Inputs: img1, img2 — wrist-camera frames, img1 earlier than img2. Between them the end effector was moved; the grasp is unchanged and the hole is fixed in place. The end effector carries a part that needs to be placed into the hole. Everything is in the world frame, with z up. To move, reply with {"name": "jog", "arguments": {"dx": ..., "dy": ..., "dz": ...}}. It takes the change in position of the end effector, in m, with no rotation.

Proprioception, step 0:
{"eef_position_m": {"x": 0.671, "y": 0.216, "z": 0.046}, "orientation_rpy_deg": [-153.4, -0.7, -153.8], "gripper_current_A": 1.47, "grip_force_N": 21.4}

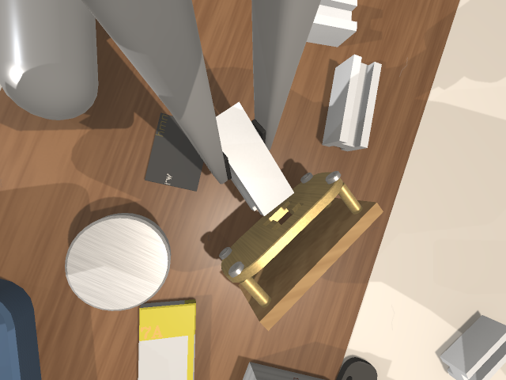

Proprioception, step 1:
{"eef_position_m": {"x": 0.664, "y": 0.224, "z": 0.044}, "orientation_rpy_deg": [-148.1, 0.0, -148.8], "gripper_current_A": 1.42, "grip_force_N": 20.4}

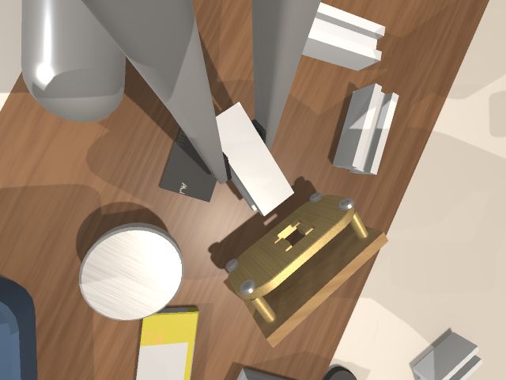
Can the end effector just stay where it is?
{"name": "jog", "arguments": {"dx": 0.000, "dy": 0.000, "dz": 0.000}}
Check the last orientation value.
[-148.1, 0.0, -148.8]
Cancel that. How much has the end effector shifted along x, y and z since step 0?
{"x": -0.007, "y": 0.008, "z": -0.002}
